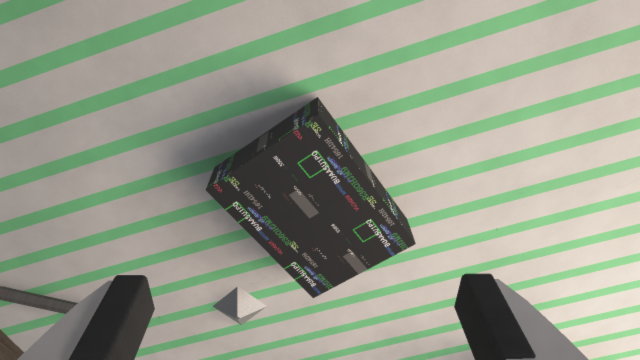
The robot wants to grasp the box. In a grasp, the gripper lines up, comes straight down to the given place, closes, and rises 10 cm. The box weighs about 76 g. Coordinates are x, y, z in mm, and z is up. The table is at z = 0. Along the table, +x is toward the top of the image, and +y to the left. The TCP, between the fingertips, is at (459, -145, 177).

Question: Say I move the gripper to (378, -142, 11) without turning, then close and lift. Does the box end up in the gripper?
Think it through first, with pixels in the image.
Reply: Open fingertips: (246, 204) and (362, 204)
Their height above the table: 11 mm
Way in: a finger hits the box at (242, 226).
Answer: No.

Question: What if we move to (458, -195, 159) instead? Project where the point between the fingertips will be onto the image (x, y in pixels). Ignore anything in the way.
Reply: (469, 249)

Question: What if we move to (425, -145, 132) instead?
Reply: (307, 272)

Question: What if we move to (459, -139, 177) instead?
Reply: (285, 292)
